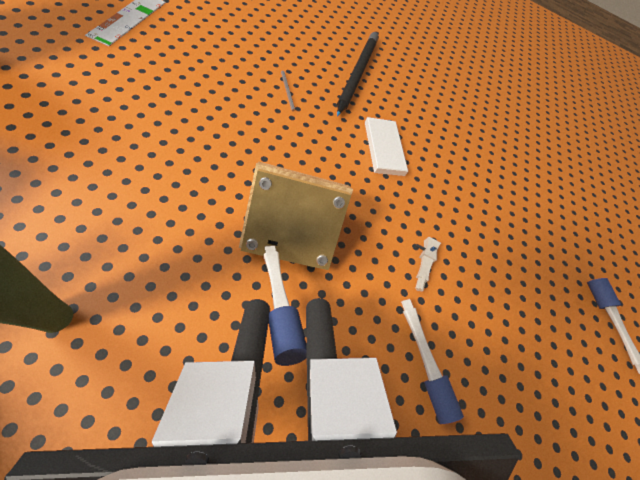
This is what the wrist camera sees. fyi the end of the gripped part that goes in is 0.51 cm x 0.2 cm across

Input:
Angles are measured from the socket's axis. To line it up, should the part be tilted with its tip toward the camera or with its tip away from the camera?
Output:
Tilt it 20° with its tip away from the camera.
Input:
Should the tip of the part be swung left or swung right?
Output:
It should be swung right.
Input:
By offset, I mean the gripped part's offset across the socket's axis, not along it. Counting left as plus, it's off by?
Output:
1 mm
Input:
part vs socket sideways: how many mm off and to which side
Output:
1 mm, left
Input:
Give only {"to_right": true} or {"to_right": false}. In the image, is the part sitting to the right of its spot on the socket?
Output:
{"to_right": false}
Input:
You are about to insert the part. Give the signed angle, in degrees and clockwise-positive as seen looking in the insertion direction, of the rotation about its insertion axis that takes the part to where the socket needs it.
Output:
+14°
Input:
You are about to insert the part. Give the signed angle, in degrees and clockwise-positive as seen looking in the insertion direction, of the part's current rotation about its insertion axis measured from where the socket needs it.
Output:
-14°
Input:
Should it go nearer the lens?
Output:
Yes
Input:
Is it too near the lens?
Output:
No
